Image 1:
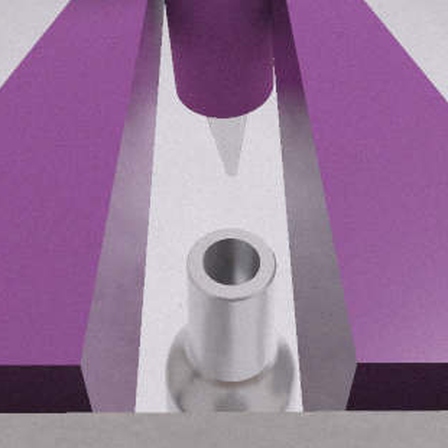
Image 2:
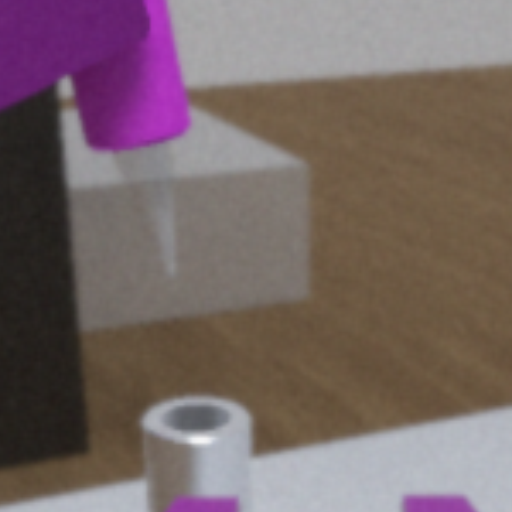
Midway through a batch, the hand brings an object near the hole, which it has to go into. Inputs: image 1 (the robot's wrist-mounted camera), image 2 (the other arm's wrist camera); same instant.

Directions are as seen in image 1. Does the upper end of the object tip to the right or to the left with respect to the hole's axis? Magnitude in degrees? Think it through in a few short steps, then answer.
Tip at (231, 172)
30 mm back along its center line: (221, 42)
If it were straight, that would be at (232, 24)
The difference has a component of 10.2 px to the left
At about 6.22 px/mm, that's 10.2 / 6.22 = 1.6 mm
Its upper end leans asin(1.6 / 30) = 3° that way, so its tip points to the right
So: left, 3°
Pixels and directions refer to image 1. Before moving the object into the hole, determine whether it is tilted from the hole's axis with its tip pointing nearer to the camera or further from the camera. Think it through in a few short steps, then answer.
If it were straight, the object would be seen about 50° from end-on
It's seen about 40° from end-on
Its upper end leans 50 - 40 = 10° nearer to the camera, so its tip points further from the camera
So: further
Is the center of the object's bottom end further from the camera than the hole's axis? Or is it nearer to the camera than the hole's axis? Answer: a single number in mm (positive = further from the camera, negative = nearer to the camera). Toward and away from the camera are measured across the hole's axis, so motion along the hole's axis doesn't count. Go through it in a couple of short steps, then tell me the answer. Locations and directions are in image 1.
Image 1: tip at (231, 172), hole at (231, 261)
Image 2: tip at (170, 275), hole at (196, 417)
Let g be the gap along the axis, d the offset away from image 1's camera, and s the offset to the right in image 1
s ≈ 0.0 mm
In image 1 it looks 14.3 mm out along the axis: 0.68 g + 0.73 d = 14.3
In image 2 it looks -3.1 mm across the axis (right is positive): 1.0 d = -3.1
Solving: g = 24.4 mm, d = -3.1 mm
So: -3.1
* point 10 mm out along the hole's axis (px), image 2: (193, 360)
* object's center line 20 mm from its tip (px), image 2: (141, 145)
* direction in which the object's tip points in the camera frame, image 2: [0.16, 0.88, 0.44]
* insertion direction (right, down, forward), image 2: [-0.01, 0.88, 0.48]
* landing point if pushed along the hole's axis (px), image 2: (177, 418)
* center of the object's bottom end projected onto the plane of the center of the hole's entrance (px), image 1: (231, 274)
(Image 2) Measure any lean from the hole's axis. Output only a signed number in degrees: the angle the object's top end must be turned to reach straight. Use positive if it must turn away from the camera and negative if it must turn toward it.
-3
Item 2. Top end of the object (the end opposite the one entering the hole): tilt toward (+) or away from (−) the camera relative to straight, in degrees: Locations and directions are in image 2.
-3°
